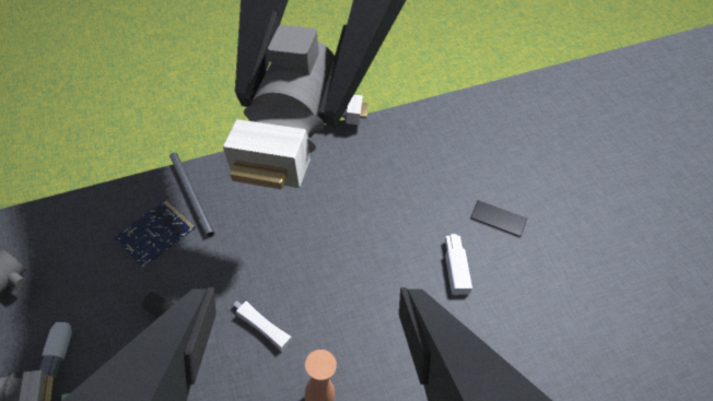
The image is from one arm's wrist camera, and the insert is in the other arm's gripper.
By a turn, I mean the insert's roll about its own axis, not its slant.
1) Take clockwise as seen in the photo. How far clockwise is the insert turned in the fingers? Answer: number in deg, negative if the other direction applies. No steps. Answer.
-5

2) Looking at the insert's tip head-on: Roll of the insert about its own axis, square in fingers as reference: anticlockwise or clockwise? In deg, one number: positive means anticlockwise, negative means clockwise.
5

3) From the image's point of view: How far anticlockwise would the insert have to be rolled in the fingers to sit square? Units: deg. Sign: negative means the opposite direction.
-5

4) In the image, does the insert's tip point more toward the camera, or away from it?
toward

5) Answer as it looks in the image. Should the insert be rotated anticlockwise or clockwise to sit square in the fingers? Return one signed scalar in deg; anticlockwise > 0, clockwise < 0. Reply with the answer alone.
-5
